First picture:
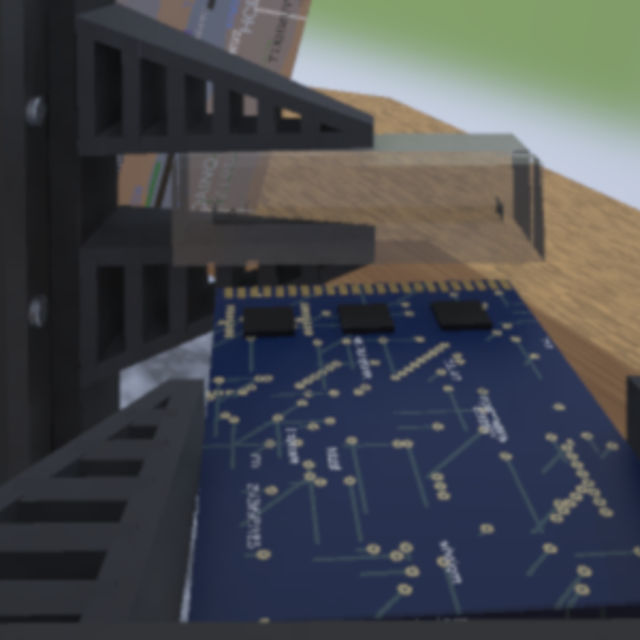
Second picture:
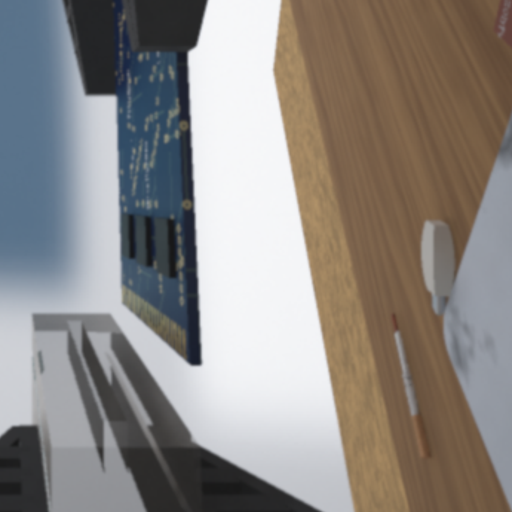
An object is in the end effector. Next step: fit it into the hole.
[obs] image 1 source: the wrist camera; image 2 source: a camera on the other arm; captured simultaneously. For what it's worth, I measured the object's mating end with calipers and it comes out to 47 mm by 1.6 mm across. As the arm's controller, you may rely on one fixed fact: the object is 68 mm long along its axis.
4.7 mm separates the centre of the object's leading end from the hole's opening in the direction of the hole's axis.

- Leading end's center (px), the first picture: [363, 288]
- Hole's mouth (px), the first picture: [358, 215]
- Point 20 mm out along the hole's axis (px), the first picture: [367, 261]
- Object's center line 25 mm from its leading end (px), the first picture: [387, 365]
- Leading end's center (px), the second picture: [152, 328]
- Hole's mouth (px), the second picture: [89, 359]
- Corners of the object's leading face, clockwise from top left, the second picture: [122, 304], [130, 304], [201, 365], [188, 365]
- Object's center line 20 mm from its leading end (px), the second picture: [148, 201]
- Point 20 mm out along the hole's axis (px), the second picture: [88, 231]
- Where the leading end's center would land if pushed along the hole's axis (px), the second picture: [153, 358]
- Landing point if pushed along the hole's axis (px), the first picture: [361, 276]

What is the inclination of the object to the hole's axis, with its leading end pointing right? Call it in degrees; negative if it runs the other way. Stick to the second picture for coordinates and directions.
1

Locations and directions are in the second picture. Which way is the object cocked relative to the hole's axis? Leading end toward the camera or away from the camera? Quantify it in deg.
Toward, 3°

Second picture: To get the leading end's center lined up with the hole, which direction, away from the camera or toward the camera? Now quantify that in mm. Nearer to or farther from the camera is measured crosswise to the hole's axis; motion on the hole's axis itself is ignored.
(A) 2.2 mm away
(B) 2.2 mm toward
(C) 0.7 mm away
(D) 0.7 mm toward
B

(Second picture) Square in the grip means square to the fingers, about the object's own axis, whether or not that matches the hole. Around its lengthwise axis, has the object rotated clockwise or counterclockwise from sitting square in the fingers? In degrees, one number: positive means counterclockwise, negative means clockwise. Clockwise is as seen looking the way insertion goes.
0

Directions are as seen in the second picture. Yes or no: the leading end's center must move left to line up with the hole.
Yes

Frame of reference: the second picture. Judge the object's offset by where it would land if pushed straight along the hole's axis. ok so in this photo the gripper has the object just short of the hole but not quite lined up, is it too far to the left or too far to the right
too far to the right
